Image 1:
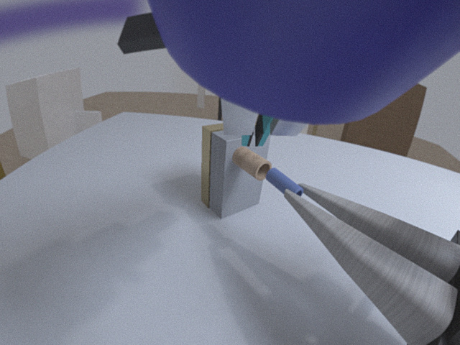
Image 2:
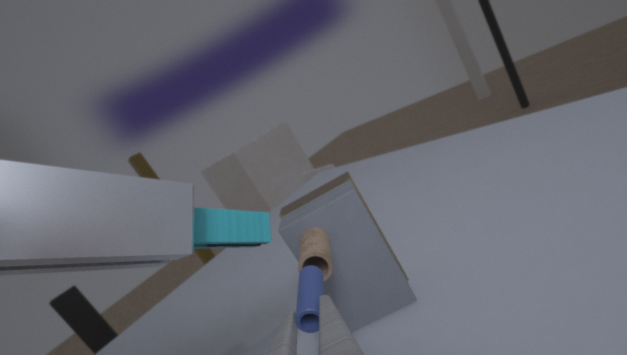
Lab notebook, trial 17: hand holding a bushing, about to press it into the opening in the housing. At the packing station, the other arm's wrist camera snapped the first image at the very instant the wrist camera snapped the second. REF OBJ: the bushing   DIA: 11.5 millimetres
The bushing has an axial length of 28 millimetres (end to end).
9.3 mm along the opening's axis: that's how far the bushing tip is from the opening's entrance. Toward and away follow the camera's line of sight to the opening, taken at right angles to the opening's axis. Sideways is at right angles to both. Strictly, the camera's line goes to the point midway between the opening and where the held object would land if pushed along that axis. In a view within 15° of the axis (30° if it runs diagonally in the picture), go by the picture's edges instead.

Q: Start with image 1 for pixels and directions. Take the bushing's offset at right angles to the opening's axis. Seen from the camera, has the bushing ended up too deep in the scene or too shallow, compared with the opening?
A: Too shallow
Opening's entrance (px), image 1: (263, 171)
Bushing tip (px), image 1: (271, 174)
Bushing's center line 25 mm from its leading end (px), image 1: (294, 192)
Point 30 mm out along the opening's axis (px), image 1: (292, 189)
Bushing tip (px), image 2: (311, 275)
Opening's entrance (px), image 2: (315, 268)
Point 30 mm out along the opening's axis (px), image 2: (315, 307)
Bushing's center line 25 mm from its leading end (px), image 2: (310, 315)
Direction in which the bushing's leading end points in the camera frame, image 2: [0.00, -0.31, 0.95]
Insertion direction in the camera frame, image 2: [0.00, -0.24, 0.97]
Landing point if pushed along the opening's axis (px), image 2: (311, 265)
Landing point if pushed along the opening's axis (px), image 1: (263, 168)
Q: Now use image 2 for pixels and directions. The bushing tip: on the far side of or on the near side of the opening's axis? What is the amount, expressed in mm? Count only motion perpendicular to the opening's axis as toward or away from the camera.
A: Near side, 1.4 mm
